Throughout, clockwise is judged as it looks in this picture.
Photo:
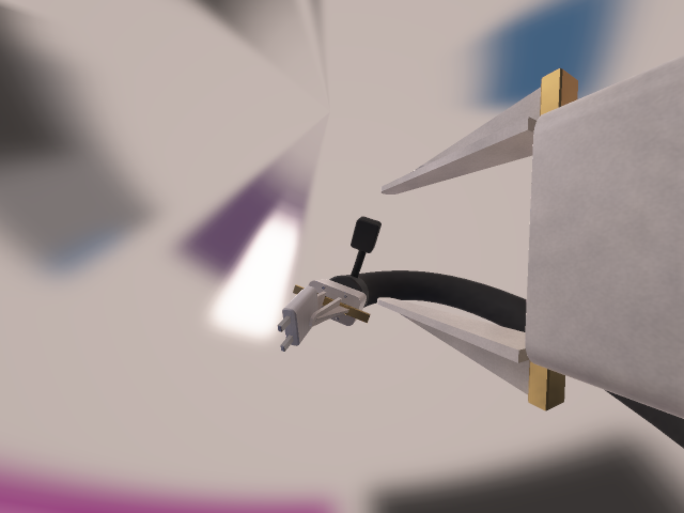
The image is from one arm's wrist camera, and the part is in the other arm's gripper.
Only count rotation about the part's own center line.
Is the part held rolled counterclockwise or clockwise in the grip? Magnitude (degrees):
Counterclockwise, 12°
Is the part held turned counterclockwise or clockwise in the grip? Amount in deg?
Counterclockwise, 12°
